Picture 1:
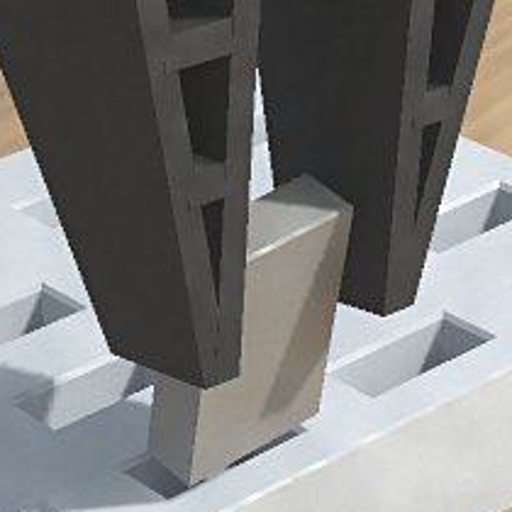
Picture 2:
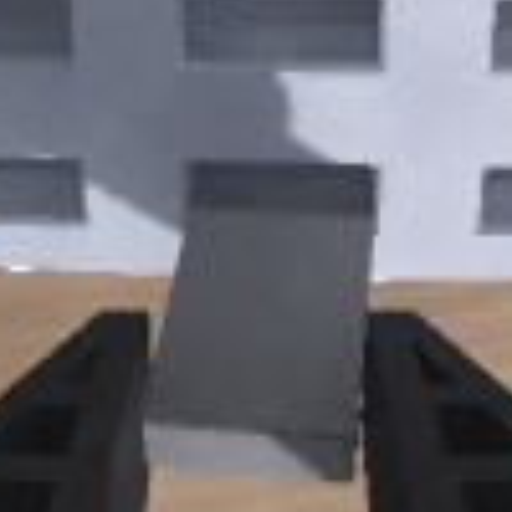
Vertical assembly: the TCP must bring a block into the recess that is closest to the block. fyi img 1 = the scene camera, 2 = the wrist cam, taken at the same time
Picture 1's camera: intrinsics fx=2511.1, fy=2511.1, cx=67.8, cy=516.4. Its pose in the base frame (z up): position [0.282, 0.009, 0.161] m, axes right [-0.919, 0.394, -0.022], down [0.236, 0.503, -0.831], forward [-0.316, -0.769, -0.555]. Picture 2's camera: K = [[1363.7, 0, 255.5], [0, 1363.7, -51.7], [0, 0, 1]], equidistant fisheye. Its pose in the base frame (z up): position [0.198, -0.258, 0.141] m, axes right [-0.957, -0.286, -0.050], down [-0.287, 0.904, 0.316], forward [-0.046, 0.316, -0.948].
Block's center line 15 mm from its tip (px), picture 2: (265, 344)
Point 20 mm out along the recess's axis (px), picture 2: (272, 306)
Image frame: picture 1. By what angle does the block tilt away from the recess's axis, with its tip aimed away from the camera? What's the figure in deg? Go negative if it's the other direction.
11
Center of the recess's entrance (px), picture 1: (212, 448)
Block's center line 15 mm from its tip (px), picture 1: (248, 326)
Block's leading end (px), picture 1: (233, 434)
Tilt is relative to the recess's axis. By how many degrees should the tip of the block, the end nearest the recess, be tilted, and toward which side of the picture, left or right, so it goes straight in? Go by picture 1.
5° to the right
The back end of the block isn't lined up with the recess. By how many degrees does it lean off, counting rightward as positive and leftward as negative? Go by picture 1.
+5°
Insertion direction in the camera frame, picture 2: [0.05, -0.32, 0.95]
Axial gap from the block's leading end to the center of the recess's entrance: 3 mm
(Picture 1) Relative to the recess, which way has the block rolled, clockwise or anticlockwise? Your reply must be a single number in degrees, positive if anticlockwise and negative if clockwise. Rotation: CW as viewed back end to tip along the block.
0
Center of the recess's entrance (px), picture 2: (280, 198)
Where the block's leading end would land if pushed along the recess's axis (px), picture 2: (283, 221)
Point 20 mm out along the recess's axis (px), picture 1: (214, 280)
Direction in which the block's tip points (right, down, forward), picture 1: [-0.05, 0.70, 0.71]
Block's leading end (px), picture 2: (282, 235)
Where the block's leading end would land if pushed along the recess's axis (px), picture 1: (232, 457)
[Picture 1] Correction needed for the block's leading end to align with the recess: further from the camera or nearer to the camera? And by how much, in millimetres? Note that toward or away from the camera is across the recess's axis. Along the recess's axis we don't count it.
Further, 2 mm
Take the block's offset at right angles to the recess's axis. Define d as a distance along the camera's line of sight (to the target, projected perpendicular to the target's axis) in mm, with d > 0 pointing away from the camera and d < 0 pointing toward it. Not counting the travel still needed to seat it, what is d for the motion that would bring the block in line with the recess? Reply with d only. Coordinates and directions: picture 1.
2
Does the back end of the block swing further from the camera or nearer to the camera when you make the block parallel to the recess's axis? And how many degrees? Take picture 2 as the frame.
Nearer, 12°
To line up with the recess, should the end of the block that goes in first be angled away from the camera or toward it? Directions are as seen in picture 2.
away
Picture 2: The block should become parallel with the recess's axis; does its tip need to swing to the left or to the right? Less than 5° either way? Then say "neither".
neither
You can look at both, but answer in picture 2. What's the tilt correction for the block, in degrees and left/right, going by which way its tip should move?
4° left
